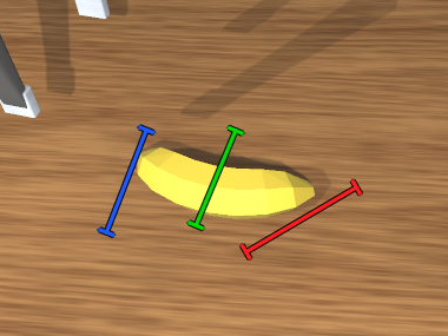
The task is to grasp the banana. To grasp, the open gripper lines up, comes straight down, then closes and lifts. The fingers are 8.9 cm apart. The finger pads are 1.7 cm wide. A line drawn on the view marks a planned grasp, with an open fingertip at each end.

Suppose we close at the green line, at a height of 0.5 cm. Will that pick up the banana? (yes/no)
yes
